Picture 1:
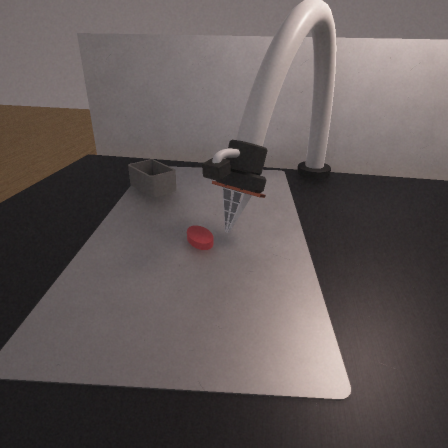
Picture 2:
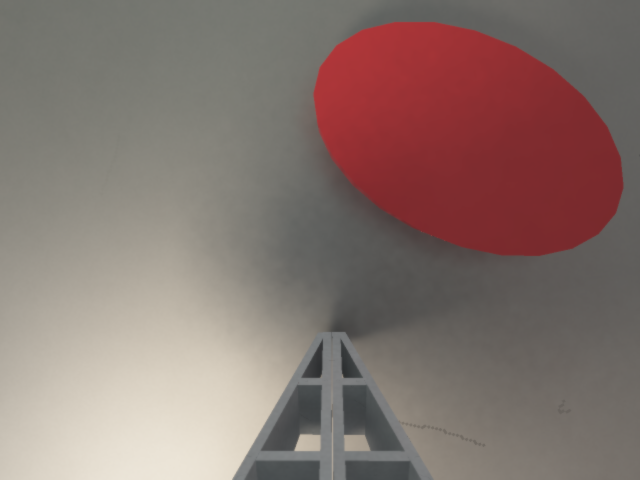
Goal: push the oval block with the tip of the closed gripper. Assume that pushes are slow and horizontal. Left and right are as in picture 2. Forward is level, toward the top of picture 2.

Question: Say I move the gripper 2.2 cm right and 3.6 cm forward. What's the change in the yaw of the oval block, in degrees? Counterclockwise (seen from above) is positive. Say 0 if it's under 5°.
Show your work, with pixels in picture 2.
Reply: The push goes from [331, 346] to [430, 188].
In picture 2, it goes mostly up.
The center of mass is at [460, 143].
The push's line passes through the center of mass.
Pushing up, through the center of mass, slides it with almost no turn.
Answer: 0
